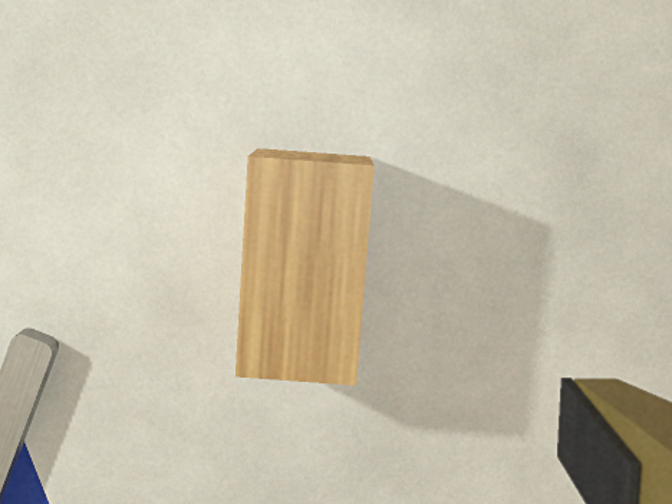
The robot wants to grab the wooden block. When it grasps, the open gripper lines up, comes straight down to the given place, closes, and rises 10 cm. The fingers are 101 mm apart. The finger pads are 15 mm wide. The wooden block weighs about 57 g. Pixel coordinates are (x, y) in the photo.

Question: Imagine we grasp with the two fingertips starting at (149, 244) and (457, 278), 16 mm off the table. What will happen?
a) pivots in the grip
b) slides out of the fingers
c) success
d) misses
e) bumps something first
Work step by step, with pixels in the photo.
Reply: Way in: clear.
The fingers overlap it by 20 mm from their tips.
Width at the pads: 37 mm
Once gripped, the pads press on it head-on.
Weight: about 57 g
Center of mass: (304, 262), 1 mm horizontally from the middle of where it's gripped
The pads can hold that.
Answer: c
